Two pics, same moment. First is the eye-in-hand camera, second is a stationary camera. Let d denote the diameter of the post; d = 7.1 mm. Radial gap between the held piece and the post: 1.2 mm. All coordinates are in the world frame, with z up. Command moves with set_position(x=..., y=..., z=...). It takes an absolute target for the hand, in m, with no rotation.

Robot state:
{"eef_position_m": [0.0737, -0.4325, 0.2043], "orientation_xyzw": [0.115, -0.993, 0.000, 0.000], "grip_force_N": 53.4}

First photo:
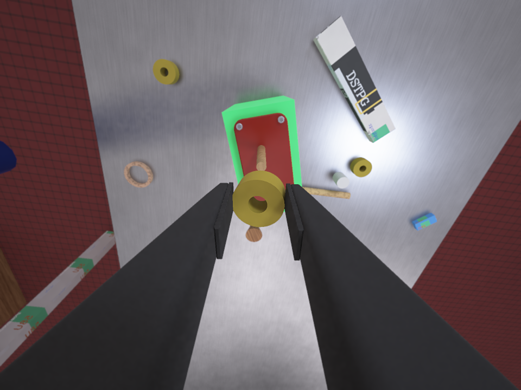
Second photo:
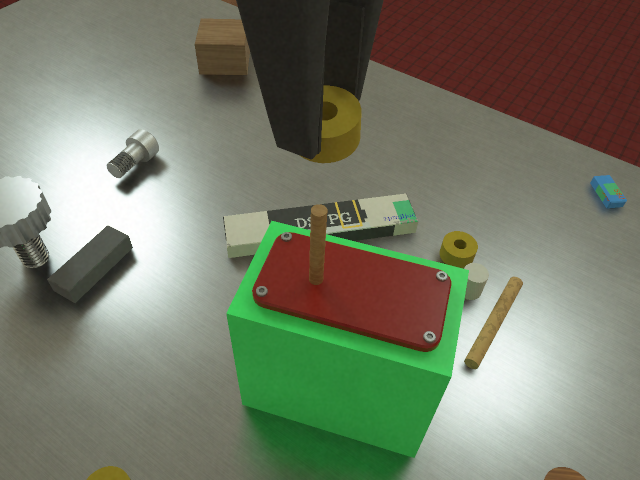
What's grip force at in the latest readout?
53.4 N
